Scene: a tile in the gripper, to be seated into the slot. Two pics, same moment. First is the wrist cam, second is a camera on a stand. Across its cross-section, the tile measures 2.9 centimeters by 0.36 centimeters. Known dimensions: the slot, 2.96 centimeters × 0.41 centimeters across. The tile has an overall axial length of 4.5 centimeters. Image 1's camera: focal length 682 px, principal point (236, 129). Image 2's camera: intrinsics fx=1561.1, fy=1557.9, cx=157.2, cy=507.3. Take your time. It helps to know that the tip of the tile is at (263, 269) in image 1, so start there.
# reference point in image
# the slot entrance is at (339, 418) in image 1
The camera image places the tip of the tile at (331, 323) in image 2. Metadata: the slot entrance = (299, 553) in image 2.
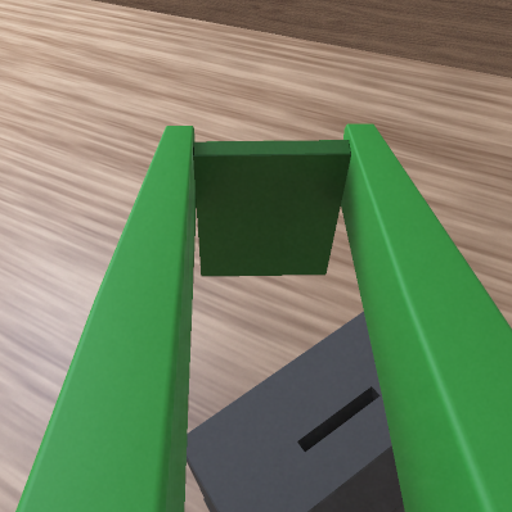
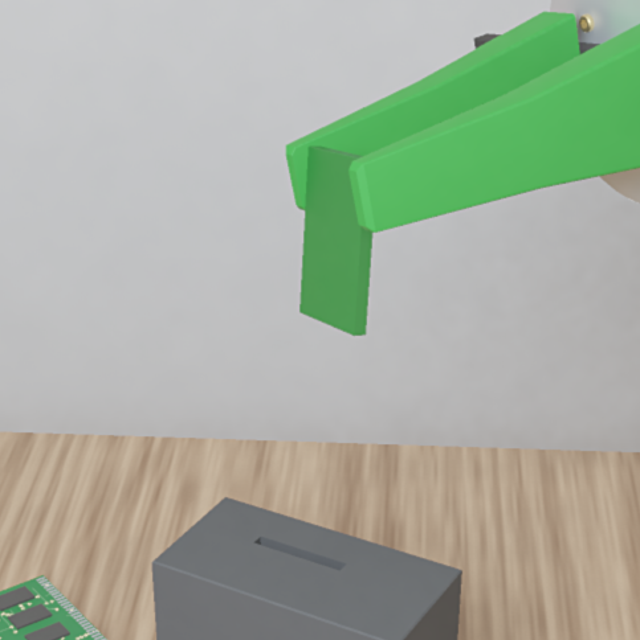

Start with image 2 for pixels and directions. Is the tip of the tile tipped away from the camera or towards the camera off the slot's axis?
Towards
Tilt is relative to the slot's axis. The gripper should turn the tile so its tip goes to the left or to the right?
So the tip goes to the right.
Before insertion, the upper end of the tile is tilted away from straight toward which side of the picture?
Right
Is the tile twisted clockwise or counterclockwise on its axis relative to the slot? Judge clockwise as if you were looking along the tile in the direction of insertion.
Clockwise
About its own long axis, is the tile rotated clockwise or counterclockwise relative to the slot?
Clockwise
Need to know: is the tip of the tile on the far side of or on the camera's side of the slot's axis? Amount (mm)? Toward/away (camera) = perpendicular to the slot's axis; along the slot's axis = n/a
Camera's side, 8.6 mm
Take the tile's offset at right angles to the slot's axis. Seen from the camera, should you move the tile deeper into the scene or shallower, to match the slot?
Deeper
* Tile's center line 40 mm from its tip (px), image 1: (270, 163)
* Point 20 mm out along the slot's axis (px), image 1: (333, 384)
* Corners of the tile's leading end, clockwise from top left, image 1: (201, 263), (324, 261), (326, 275), (201, 277)
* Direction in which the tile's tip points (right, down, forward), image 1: [-0.01, 0.66, 0.75]
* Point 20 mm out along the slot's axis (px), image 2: (299, 496)
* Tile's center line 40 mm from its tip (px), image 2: (341, 171)
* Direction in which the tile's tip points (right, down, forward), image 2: [-0.02, 0.94, 0.34]
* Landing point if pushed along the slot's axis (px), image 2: (329, 569)
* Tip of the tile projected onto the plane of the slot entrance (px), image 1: (302, 432)
